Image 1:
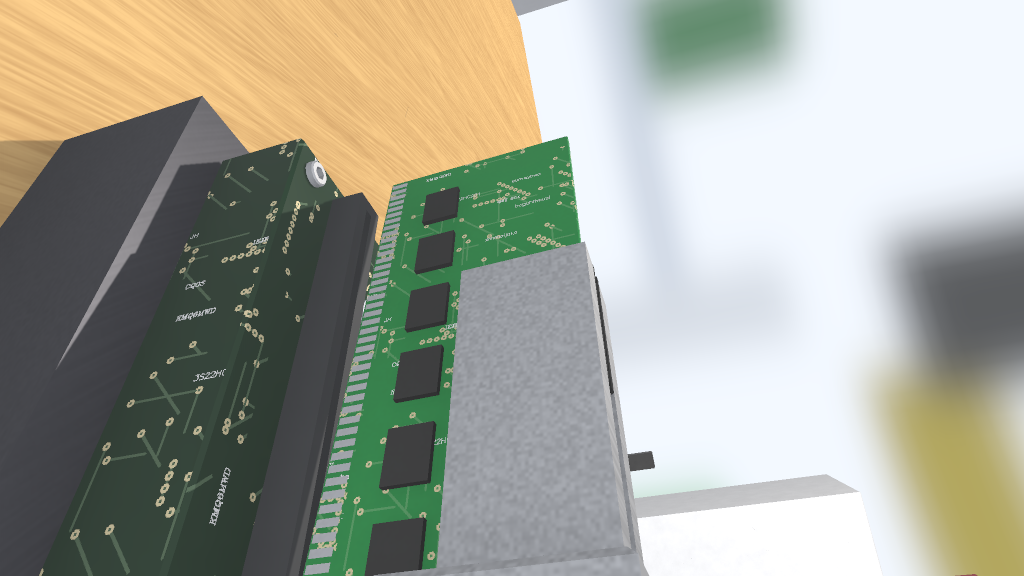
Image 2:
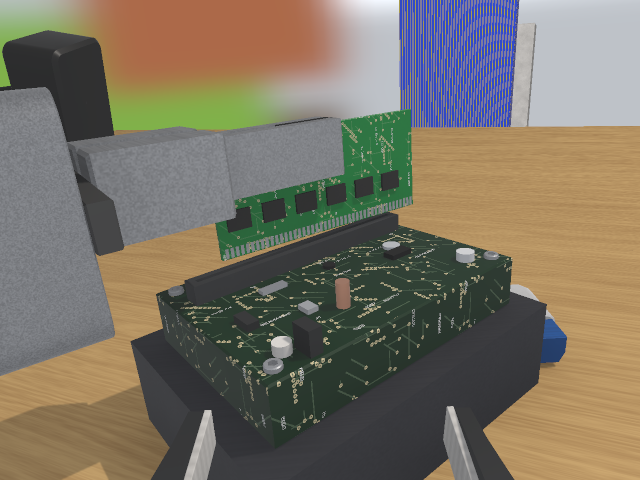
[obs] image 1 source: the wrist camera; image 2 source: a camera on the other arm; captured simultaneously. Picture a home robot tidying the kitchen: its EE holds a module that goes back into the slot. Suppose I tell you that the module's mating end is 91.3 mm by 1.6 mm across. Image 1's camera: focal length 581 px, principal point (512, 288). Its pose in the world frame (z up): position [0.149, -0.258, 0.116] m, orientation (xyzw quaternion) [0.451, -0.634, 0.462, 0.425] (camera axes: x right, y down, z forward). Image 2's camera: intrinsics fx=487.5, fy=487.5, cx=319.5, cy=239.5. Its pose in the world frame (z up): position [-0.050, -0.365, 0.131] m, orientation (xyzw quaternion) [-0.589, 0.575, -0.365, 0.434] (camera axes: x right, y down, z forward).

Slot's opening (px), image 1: (333, 407)
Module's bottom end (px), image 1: (357, 346)
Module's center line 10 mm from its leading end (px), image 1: (409, 334)
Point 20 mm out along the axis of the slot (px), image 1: (446, 387)
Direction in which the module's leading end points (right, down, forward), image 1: [-0.95, 0.22, 0.23]
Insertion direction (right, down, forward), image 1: [-0.96, 0.20, 0.21]
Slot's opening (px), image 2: (305, 243)
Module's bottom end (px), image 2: (328, 229)
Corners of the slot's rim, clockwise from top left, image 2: (200, 278), (383, 214), (386, 215), (202, 280)
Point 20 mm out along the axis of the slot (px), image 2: (300, 193)
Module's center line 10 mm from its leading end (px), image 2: (326, 205)
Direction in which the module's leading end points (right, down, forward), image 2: [0.08, 0.94, 0.34]
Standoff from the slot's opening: 2.6 mm
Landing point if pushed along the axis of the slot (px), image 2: (328, 235)
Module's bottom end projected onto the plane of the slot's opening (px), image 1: (344, 348)

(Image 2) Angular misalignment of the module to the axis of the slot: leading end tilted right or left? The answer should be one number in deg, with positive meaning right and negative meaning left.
1

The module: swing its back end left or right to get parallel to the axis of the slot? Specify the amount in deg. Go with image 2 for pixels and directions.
1 degree right

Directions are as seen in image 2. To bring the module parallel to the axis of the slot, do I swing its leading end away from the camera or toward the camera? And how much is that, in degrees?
1 degree away

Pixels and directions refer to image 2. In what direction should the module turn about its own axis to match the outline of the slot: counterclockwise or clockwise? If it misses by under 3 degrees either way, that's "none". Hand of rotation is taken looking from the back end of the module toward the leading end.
Counterclockwise

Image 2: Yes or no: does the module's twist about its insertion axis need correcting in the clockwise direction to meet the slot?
No

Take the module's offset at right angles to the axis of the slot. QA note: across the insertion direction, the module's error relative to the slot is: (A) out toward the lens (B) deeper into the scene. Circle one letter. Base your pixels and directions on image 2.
B

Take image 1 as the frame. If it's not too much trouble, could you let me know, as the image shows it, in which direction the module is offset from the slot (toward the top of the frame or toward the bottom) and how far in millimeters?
Toward the top of the frame, 9.5 mm

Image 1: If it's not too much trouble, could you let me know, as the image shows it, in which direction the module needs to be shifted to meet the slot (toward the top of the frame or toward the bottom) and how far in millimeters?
Toward the bottom of the frame, 9.5 mm
